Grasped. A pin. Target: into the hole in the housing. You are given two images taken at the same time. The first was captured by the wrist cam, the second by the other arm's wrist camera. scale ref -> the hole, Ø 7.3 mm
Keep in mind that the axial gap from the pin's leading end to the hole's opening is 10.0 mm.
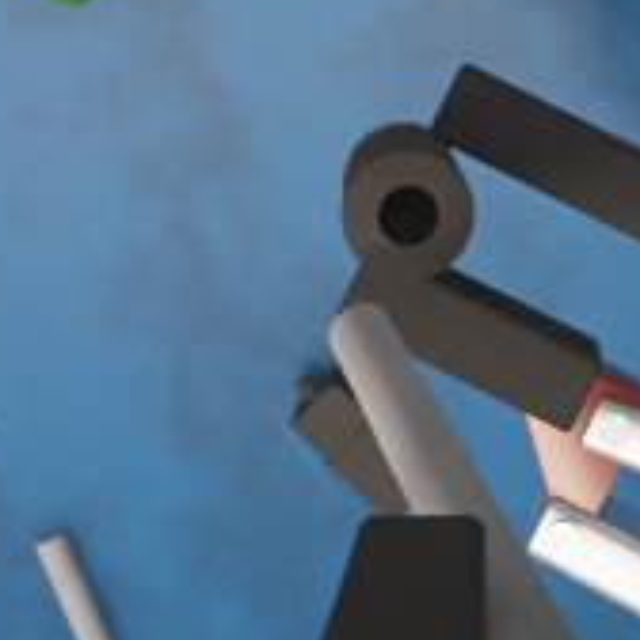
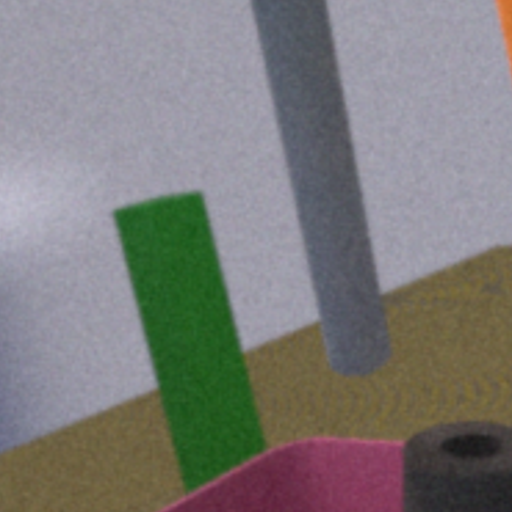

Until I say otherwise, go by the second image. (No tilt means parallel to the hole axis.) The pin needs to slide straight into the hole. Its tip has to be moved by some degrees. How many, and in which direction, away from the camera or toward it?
19 degrees, toward the camera.
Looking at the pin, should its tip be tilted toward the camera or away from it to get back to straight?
toward
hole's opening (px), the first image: [408, 216]
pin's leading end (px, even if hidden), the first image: [359, 330]
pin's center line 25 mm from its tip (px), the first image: [423, 449]
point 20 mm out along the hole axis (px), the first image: [414, 247]
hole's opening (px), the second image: [473, 445]
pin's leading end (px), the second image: [360, 358]
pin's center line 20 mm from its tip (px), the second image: [329, 203]
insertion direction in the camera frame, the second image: [0.00, 0.99, 0.13]
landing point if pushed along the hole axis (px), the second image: [361, 444]
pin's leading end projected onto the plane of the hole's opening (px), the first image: [358, 310]
